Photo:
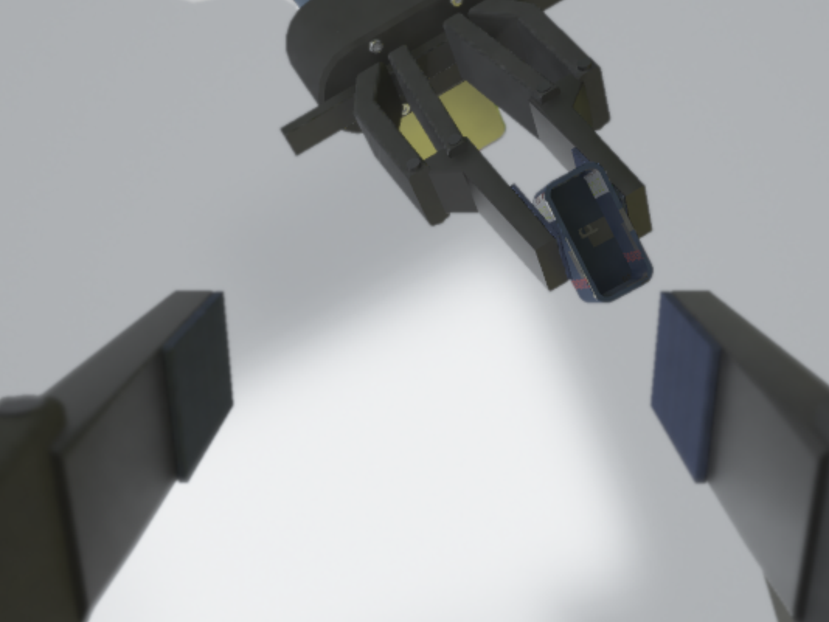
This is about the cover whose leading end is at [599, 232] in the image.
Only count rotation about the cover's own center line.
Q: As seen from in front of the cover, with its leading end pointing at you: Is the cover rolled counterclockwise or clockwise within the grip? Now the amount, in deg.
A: 3° clockwise
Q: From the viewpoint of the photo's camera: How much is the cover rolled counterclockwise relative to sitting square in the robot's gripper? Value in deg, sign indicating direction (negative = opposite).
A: -3
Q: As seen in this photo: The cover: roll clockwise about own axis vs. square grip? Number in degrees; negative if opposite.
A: 3
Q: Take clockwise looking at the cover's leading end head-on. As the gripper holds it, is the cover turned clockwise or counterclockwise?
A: clockwise
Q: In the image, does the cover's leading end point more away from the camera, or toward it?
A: toward
